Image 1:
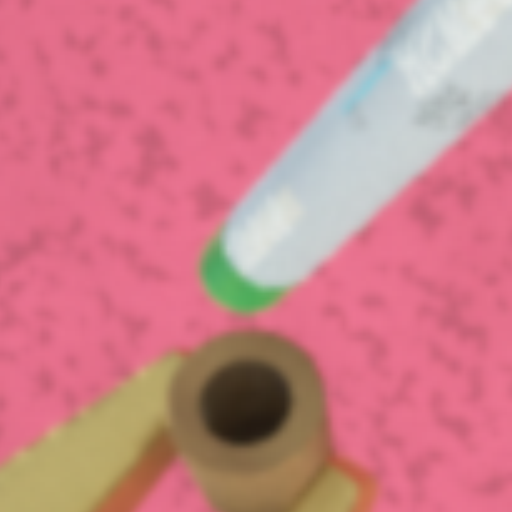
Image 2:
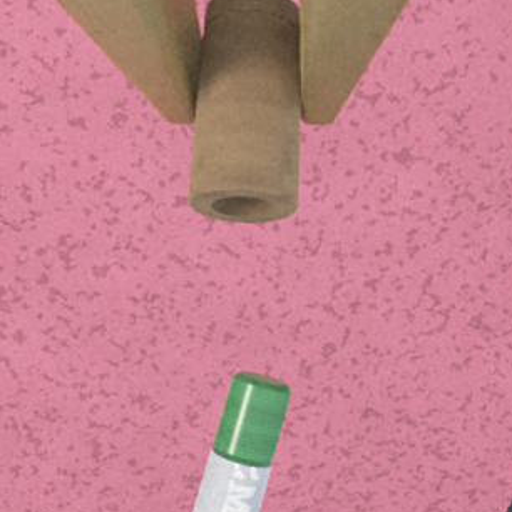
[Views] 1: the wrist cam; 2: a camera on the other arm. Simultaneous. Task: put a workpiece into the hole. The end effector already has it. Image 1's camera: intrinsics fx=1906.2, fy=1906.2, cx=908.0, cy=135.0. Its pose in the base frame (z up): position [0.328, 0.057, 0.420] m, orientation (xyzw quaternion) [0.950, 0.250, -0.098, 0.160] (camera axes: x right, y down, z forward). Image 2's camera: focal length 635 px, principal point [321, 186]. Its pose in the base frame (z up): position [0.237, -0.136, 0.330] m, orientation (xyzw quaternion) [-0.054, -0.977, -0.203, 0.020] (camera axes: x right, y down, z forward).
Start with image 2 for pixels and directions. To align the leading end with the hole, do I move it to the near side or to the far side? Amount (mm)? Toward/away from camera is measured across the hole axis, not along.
Near side, 7 mm
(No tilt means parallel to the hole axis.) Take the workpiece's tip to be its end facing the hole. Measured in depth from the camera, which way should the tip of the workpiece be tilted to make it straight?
Away from the camera
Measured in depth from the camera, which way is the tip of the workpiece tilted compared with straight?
Toward the camera
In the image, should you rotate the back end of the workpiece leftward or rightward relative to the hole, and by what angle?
Rightward, 14°
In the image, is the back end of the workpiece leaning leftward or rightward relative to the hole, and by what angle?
Leftward, 14°
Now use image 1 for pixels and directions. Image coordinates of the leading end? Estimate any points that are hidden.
[244, 270]
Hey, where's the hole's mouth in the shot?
[245, 402]
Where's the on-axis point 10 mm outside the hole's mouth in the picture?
[239, 383]
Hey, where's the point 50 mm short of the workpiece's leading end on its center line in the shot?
[378, 132]
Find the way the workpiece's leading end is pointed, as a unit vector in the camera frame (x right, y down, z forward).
[-0.52, 0.31, 0.79]
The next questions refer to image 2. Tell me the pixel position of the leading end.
[264, 377]
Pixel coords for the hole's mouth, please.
[243, 207]
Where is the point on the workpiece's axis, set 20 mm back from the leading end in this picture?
[229, 499]
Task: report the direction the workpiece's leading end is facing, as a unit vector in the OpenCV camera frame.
[0.27, -0.95, 0.18]
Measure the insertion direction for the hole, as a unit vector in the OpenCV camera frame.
[0.01, -0.94, 0.35]
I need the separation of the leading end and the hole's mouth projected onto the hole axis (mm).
28 mm
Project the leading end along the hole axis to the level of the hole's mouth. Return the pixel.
[270, 221]
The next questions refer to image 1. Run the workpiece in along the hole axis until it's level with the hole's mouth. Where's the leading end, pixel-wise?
[261, 332]
